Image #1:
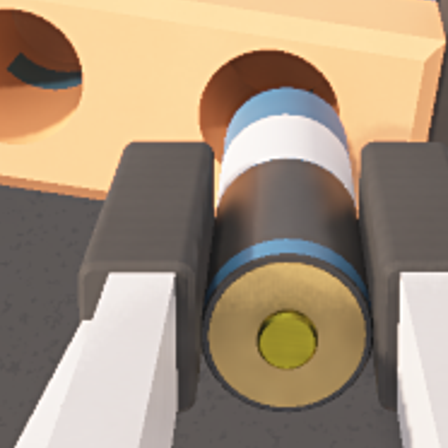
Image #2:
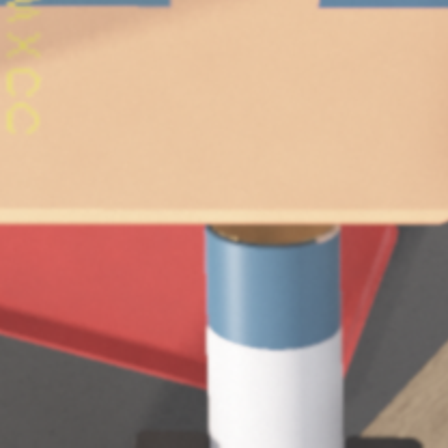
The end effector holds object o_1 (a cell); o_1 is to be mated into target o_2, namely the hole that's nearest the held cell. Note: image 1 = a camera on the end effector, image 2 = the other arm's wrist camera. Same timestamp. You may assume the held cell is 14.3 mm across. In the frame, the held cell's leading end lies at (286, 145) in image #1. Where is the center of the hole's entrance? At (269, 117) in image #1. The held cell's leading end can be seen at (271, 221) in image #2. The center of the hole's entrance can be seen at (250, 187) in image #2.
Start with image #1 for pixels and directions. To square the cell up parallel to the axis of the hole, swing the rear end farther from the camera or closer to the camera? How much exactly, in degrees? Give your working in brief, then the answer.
Tip at (286, 145)
50 mm back along its center line: (287, 336)
If it were straight, that would be at (257, 355)
The difference has a component of 23.2 px closer to the camera
At about 10.96 px/mm, that's 23.2 / 10.96 = 2.1 mm
Its rear end leans asin(2.1 / 50) = 2° that way, so its tip points farther from the camera
Final answer: 2° farther
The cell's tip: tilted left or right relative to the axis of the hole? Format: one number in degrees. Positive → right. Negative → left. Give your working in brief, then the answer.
Tip at (286, 145)
50 mm back along its center line: (287, 336)
If it were straight, that would be at (257, 355)
The difference has a component of 26.3 px right
At about 12.19 px/mm, that's 26.3 / 12.19 = 2.2 mm
Its rear end leans asin(2.2 / 50) = 3° that way, so its tip points left
Final answer: -3
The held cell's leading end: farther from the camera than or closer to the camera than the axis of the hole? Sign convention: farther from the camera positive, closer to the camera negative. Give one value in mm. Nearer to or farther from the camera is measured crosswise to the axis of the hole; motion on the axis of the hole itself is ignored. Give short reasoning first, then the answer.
Image #1: tip at (286, 145), hole at (269, 117)
Image #2: tip at (271, 221), hole at (250, 187)
Let g be the gap along the axis, d the offset away from image #1's camera, and s the offset to the right in image #1
s ≈ 2.5 mm
In image #1 it looks 2.9 mm out along the axis: 0.33 g + 0.94 d - 0.02 s = 2.9
In image #2 it looks 3.4 mm out along the axis: 0.94 g - 0.34 d - 0.05 s = 3.4
Solving: g = 4.3 mm, d = 1.6 mm
Final answer: 1.6
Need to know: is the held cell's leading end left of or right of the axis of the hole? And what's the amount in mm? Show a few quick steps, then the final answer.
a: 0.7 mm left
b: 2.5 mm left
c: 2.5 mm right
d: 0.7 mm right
Tip at (286, 145), hole at (269, 117)
Gap along the axis ≈ 4.4 mm
Pushed straight in, it lands at (288, 133)
Its miss has a component of 21.2 px right
Scale that way ≈ 8.32 px/mm
Offset = 21.2 / 8.32 = 2.5 mm
Final answer: c
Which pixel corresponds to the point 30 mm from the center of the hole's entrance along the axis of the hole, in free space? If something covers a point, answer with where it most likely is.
(251, 215)
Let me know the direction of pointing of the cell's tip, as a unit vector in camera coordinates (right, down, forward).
[-0.04, -0.25, 0.97]
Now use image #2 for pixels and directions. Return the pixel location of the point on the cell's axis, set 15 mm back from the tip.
(274, 355)
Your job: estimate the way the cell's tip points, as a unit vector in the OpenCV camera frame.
[-0.03, -0.99, -0.10]
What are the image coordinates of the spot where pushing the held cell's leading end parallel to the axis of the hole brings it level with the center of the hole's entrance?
(273, 181)
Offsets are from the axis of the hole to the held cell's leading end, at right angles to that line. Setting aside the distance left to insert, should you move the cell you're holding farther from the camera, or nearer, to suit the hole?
Nearer
